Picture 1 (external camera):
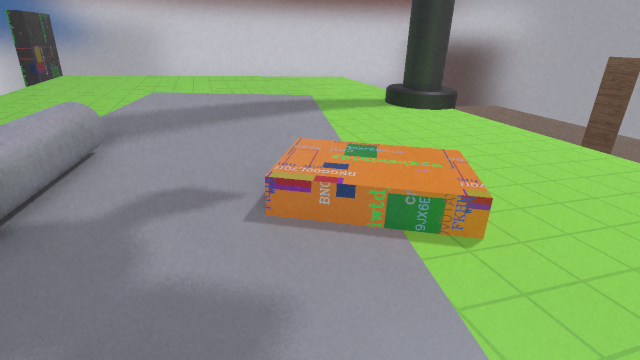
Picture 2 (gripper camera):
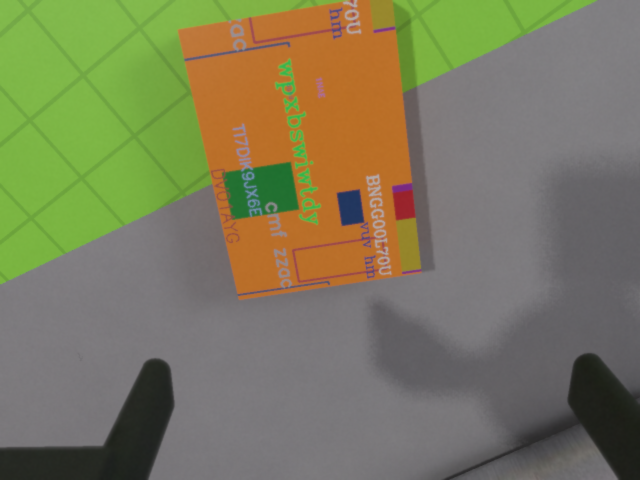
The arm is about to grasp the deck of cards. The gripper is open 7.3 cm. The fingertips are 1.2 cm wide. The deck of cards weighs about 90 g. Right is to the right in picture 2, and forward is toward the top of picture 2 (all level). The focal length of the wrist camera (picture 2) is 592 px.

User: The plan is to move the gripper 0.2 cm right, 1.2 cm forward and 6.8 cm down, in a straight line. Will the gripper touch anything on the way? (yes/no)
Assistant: no

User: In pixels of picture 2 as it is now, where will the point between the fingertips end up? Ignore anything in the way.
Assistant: (358, 209)

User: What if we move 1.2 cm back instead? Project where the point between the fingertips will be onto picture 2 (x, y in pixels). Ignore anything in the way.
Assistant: (369, 436)

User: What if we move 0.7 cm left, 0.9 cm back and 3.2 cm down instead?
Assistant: (328, 337)

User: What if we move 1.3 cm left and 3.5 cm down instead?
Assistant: (302, 296)
